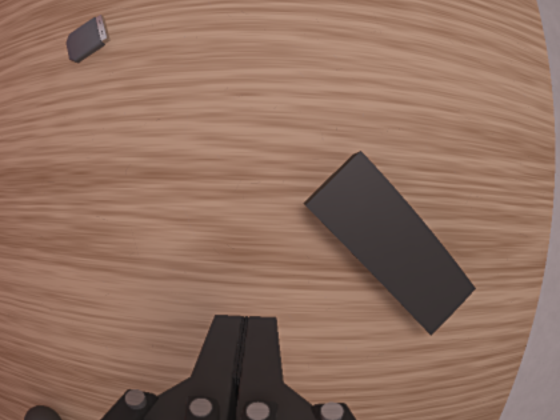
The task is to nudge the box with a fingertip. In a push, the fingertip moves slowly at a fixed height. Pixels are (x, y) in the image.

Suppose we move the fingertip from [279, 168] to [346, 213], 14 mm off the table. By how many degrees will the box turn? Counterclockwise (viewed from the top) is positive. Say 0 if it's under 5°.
0

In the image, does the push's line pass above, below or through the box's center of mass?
Through it

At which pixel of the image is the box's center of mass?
[396, 248]

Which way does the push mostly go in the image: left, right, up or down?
right
